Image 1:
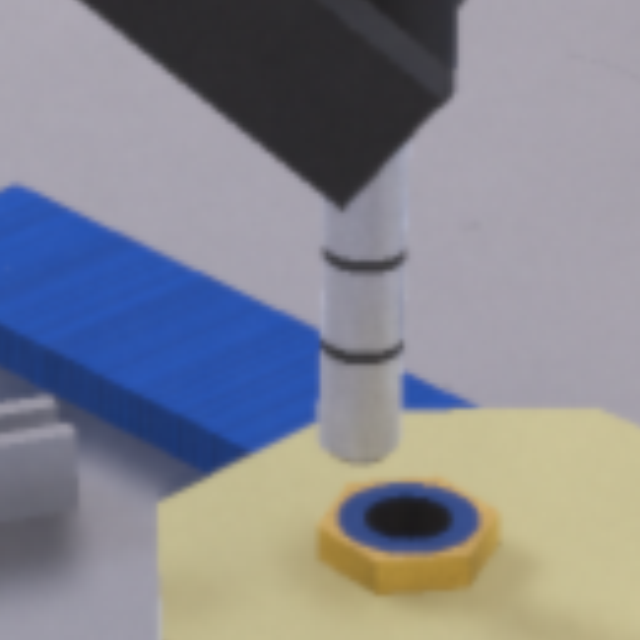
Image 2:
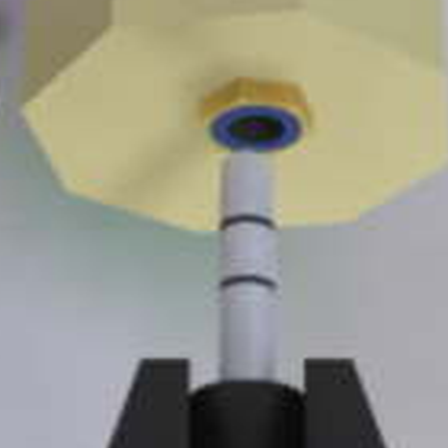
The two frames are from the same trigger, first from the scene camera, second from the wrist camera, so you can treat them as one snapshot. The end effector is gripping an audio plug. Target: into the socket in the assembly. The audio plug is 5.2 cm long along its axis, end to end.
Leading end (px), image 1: (358, 450)
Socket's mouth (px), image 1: (408, 518)
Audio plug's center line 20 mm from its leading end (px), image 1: (365, 211)
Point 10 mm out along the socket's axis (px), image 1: (411, 403)
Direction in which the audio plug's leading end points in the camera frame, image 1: [-0.03, 0.77, 0.64]
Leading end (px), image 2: (247, 158)
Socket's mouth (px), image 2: (256, 129)
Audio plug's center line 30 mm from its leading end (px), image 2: (246, 398)
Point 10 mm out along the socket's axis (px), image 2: (256, 202)
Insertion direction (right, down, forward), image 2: [0.00, -0.92, 0.38]
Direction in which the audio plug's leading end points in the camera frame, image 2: [0.00, -0.93, 0.37]
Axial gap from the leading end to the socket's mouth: 6 mm
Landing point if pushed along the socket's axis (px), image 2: (247, 112)
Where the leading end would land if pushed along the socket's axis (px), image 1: (357, 522)
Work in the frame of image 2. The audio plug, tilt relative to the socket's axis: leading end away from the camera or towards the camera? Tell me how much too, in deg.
Towards, 0.6 degrees
